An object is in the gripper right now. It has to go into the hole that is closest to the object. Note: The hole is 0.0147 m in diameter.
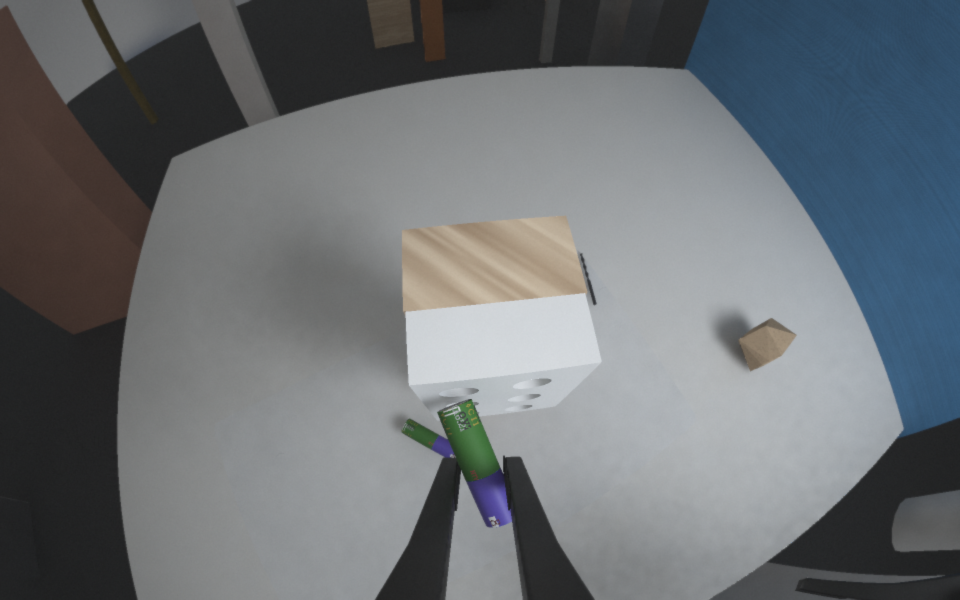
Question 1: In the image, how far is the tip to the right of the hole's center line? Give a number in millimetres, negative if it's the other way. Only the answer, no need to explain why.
-2.3

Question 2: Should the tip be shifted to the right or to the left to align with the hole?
right

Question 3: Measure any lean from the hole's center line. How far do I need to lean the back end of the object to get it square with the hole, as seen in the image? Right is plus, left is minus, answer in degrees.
-16°

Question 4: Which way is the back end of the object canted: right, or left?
It's canted right.

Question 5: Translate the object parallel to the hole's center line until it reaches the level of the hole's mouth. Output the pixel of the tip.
[453, 395]

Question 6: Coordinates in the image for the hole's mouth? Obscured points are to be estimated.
[459, 392]

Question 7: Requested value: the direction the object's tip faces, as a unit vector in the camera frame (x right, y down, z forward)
[-0.37, -0.91, 0.19]

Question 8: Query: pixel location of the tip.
[454, 405]

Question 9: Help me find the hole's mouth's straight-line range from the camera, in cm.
14.2 cm

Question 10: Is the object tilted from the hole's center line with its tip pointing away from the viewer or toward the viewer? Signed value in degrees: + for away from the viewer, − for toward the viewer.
-14

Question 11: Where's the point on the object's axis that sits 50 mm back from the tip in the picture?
[503, 519]
